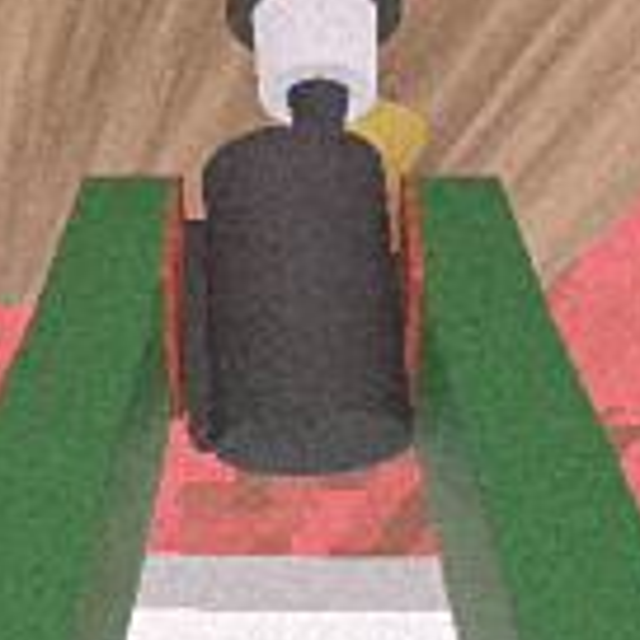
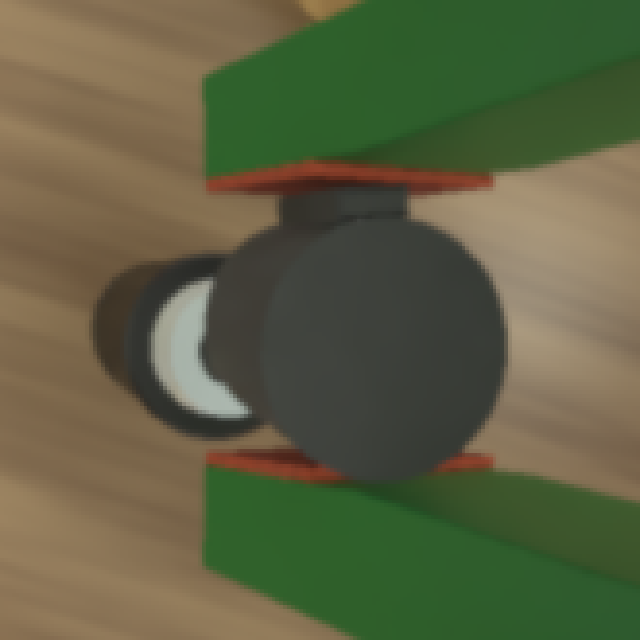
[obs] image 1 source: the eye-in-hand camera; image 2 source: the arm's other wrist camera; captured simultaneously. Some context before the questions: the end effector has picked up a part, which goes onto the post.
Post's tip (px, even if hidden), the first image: [320, 151]
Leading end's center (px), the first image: [293, 170]
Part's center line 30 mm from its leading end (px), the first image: [312, 432]
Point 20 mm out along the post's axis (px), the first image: [326, 310]
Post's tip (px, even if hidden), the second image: [244, 354]
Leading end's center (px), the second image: [302, 323]
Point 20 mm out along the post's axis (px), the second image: [281, 364]
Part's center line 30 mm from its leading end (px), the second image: [382, 348]
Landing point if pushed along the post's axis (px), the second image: [291, 322]
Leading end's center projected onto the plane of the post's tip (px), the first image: [292, 128]
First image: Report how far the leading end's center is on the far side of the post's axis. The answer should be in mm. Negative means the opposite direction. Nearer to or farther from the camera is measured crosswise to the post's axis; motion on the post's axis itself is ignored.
-5.0
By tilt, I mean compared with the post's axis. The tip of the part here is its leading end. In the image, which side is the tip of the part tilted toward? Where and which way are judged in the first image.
Left
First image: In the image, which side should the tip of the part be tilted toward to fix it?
Right
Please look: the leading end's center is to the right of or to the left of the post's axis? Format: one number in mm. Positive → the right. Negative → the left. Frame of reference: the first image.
-3.0
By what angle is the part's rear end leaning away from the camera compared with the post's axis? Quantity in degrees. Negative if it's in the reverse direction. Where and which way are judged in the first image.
0
